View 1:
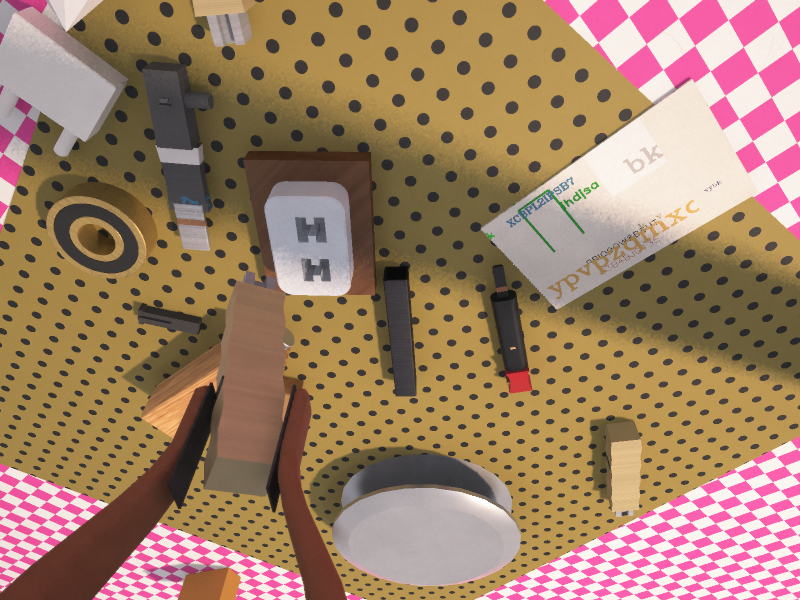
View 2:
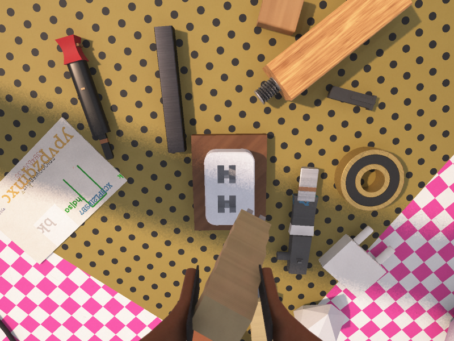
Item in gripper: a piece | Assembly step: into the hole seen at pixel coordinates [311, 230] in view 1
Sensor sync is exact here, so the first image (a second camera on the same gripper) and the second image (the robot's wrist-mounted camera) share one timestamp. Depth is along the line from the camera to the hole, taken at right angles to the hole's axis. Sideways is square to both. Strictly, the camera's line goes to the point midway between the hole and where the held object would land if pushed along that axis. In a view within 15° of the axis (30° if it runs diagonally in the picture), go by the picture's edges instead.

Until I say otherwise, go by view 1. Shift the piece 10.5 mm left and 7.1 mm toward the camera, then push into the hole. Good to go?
Not yet. That move goes the wrong way. Swing the piece's rear end 10.4 degrees left and 5.3 degrees away from the camera, pivoting on its tip. Turn it 25.8 degrees counterclockwise, as seen from its rear end. Move the piece 10.5 mm right and 7.1 mm toward the camera. Then slide it straight in.

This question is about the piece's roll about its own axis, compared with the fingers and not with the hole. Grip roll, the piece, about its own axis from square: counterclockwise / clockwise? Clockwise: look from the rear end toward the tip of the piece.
clockwise

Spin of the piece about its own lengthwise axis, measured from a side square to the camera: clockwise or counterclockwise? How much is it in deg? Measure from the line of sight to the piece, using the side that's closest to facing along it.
13.1 degrees clockwise
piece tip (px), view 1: [256, 285]
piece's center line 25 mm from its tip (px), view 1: [253, 336]
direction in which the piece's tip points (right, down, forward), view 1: [-0.16, -0.60, 0.78]
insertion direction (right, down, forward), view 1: [0.05, -0.62, 0.78]
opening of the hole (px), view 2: [226, 204]
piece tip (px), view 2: [252, 220]
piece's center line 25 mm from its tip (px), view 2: [245, 243]
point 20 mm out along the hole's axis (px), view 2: [226, 216]
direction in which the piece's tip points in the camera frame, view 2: [0.20, -0.23, 0.95]
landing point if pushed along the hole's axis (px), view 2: [248, 200]
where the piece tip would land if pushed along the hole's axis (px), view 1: [277, 234]
